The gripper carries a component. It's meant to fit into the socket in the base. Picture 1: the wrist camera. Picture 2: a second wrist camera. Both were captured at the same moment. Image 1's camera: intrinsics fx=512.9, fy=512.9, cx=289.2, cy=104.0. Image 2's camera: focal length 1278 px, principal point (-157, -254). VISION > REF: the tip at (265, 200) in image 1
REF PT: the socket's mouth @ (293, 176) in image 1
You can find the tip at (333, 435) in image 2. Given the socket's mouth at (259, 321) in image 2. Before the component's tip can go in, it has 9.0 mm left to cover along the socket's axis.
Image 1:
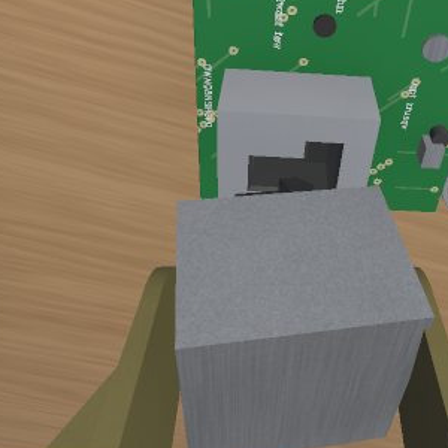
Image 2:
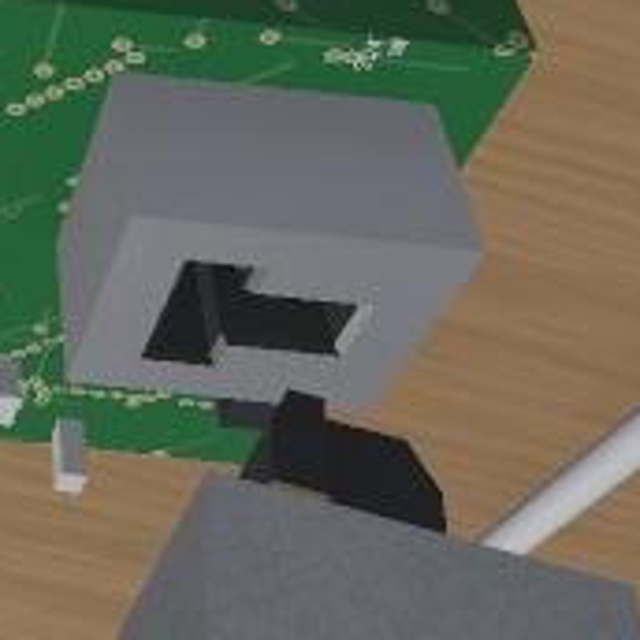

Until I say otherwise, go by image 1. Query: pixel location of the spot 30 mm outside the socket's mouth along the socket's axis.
(294, 306)
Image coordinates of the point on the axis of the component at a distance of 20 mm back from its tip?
(281, 293)
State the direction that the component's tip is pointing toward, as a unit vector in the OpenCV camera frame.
[-0.16, -0.59, 0.79]
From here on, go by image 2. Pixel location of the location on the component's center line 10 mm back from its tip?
(342, 555)
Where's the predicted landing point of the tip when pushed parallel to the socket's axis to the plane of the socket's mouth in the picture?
(311, 336)
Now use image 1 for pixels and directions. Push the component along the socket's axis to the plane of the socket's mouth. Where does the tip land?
(266, 168)
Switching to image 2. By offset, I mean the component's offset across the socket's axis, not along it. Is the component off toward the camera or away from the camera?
away from the camera
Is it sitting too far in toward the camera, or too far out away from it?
Too far out away from it
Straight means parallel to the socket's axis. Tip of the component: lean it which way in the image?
Left
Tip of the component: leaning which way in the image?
Right
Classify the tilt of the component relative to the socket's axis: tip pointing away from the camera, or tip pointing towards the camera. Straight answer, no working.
away
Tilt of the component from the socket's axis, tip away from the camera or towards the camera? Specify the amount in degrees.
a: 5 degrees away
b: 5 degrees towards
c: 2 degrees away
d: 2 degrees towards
a
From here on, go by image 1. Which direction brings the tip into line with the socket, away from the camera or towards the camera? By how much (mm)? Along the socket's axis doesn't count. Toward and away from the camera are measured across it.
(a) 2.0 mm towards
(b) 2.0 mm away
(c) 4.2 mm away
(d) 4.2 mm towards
b
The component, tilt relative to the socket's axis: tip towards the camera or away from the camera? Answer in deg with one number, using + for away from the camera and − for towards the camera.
-1
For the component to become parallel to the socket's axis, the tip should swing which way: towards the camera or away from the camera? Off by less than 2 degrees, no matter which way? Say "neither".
neither
